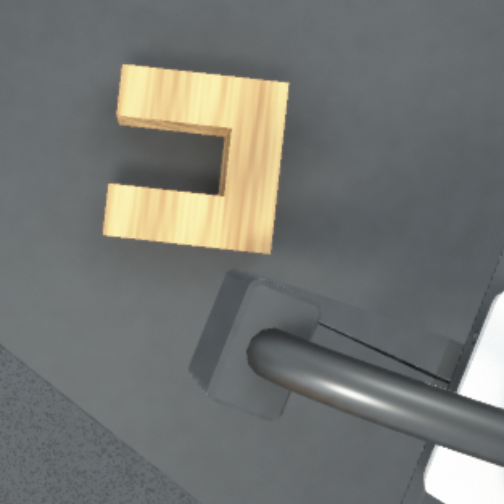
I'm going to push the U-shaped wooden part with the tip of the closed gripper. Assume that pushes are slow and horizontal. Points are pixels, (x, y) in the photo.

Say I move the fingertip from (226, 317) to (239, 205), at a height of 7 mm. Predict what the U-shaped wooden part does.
It slides, and turns counterclockwise by about 15° (seen from above).
